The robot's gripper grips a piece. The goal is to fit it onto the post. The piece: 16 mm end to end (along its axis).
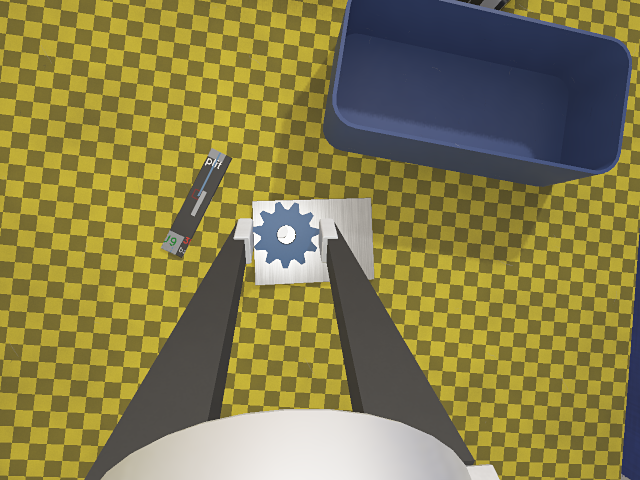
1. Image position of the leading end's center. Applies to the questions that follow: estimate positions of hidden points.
x=286, y=234

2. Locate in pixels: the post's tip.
x=281, y=231

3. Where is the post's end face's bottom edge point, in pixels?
x=281, y=237

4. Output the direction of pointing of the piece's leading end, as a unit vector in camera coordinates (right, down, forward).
[-0.09, -0.03, 1.00]

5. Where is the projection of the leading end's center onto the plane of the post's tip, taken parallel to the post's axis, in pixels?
x=285, y=236

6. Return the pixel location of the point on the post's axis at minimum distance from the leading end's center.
x=280, y=228

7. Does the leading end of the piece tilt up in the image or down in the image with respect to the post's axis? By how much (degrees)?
up, 2°

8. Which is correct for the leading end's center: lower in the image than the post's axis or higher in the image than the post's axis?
lower

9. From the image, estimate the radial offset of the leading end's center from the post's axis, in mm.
4.6 mm
